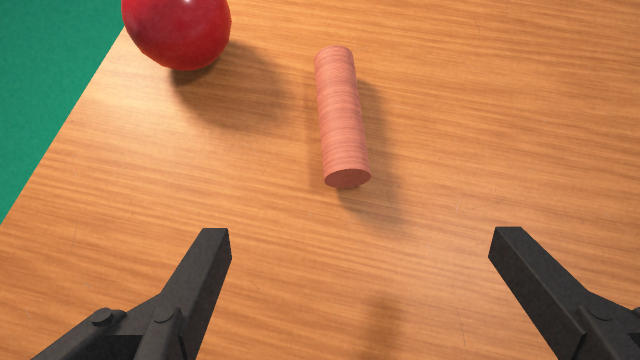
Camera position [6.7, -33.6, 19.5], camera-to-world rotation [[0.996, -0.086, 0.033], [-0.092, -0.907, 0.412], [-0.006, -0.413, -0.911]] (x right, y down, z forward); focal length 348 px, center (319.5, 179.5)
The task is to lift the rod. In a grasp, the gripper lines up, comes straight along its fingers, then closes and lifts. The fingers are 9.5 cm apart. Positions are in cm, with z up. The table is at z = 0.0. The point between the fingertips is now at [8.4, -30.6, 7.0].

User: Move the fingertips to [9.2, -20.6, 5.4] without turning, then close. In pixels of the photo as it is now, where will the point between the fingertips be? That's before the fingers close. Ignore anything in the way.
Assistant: [346, 63]

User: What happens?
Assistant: The fingers miss it, and close on air.
